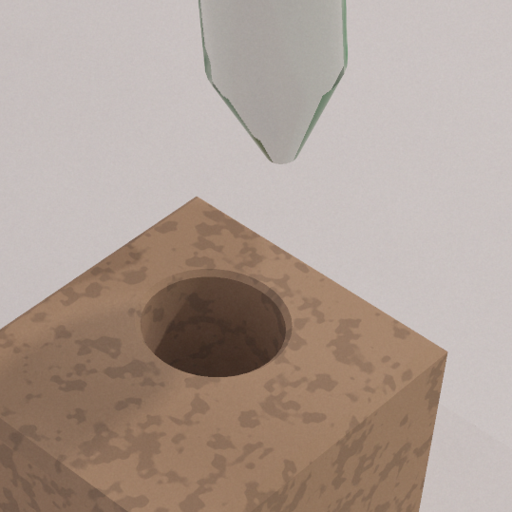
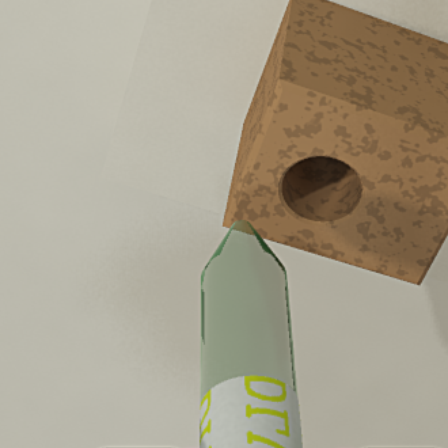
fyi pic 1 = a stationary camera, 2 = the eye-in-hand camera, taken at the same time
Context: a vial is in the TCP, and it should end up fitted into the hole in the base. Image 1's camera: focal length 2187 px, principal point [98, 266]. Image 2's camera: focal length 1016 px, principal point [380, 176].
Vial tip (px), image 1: [282, 152]
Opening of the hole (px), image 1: [213, 321]
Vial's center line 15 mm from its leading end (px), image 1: [274, 39]
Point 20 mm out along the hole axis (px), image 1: [225, 167]
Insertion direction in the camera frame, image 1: [-0.02, 0.74, 0.67]
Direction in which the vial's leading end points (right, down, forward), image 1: [0.11, 0.68, 0.73]
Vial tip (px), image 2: [241, 227]
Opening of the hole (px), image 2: [321, 191]
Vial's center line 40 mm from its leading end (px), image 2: [250, 421]
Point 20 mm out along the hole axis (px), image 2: [316, 262]
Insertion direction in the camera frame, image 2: [0.00, -0.57, 0.82]
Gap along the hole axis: 12.9 mm
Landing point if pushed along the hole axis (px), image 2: [249, 183]
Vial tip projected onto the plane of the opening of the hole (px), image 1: [272, 248]
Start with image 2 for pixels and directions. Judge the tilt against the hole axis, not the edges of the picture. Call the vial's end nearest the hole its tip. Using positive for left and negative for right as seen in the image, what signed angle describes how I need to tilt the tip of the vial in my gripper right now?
-8.3°
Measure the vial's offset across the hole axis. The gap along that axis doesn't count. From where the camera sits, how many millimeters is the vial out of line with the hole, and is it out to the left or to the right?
13.0 mm, to the left
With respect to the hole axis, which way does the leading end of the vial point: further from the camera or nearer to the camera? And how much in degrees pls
Nearer, 3.8°
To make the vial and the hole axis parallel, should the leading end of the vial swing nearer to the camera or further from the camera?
Further
